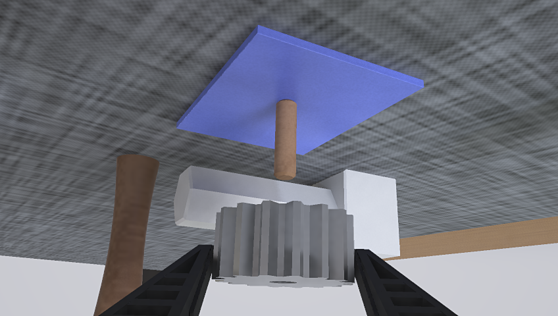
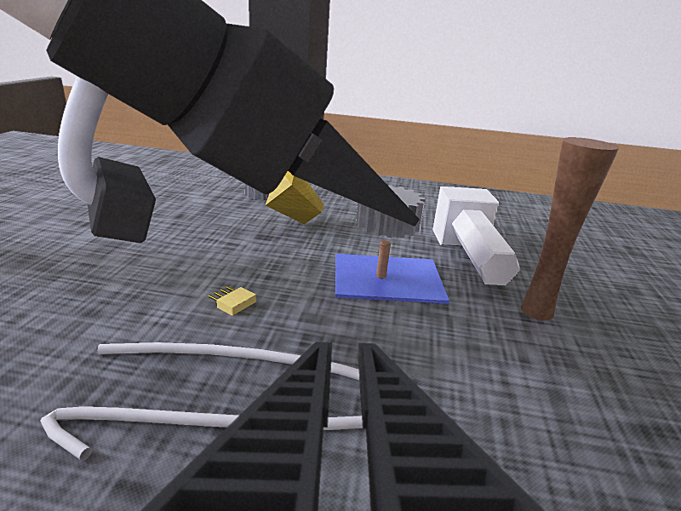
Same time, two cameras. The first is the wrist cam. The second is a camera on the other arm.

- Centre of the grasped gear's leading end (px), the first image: [284, 217]
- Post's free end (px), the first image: [284, 177]
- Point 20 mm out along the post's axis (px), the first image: [283, 234]
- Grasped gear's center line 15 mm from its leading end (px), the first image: [283, 262]
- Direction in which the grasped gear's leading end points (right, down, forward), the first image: [0.03, -0.94, 0.33]
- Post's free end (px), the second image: [385, 242]
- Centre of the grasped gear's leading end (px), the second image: [388, 224]
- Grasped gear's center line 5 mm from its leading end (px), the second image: [389, 217]
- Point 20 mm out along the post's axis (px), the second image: [388, 216]
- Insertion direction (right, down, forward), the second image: [-0.07, 0.89, 0.45]
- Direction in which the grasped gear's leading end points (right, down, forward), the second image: [-0.07, 0.89, 0.45]
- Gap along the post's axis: 13.9 mm
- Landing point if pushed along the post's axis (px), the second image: [385, 241]
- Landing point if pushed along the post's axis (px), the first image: [285, 178]
